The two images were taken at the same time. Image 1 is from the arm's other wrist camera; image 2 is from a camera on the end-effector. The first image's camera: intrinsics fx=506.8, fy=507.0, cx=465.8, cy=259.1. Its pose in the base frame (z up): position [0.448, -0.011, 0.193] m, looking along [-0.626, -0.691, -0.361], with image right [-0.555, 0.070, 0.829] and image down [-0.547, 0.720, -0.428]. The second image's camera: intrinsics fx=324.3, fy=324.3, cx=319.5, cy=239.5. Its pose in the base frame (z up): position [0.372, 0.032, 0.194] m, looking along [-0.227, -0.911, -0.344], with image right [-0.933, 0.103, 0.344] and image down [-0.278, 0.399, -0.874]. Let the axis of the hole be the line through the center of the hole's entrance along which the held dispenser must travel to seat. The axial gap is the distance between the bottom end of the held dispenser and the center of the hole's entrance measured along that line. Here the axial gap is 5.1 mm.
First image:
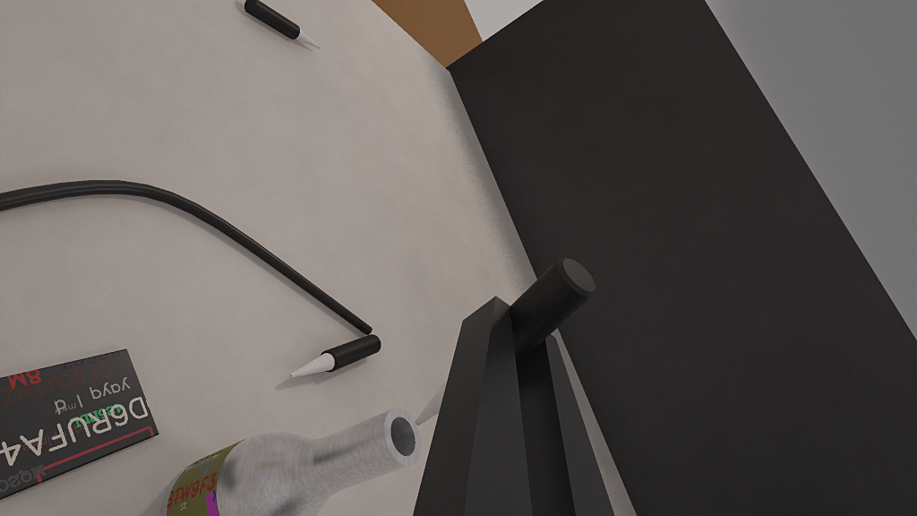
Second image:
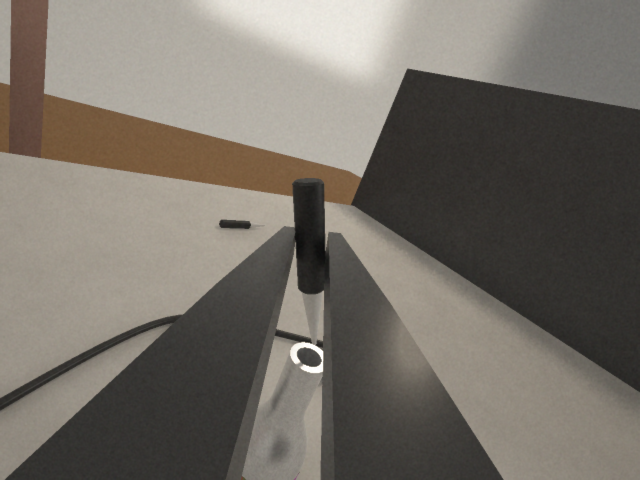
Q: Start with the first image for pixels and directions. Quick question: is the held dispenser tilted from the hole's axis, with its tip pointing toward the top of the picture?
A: no
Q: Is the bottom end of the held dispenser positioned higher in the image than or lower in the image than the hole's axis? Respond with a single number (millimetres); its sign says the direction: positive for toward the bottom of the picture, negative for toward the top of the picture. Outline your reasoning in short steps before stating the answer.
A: Tip at (417, 422), hole at (403, 436)
Gap along the axis ≈ 5.1 mm
Pushed straight in, it lands at (405, 427)
Its miss has a component of 7.4 px toward the top of the picture
Scale that way ≈ 3.26 px/mm
Offset = 7.4 / 3.26 = 2.3 mm
Answer: -2.3
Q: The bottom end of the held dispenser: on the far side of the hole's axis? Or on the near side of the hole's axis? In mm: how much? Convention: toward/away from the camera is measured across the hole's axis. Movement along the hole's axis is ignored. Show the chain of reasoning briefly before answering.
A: The first image: tip at (417, 422), hole at (403, 436)
The second image: tip at (314, 344), hole at (309, 356)
Let g be the gap along the axis, d the offset away from the first image's camera, and s the offset downward in the first image
s ≈ -2.3 mm
In the first image it looks 5.5 mm out along the axis: 0.82 g + 0.58 d = 5.5
In the second image it looks -0.3 mm across the axis (right is positive): 0.61 d + 0.79 s = -0.3
Solving: g = 4.9 mm, d = 2.5 mm
Answer: 2.5 mm to the far side
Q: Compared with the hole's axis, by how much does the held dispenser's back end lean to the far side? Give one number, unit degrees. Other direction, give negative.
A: -17
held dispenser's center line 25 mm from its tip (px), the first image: (461, 382)
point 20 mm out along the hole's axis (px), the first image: (455, 416)
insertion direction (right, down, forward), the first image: [-0.83, 0.43, 0.36]
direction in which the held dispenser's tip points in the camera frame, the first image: [-0.57, 0.64, 0.52]
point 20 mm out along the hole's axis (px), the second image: (324, 322)
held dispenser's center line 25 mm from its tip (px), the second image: (312, 296)
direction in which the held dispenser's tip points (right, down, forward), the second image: [0.02, 0.94, 0.35]
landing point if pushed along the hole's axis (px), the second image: (310, 352)
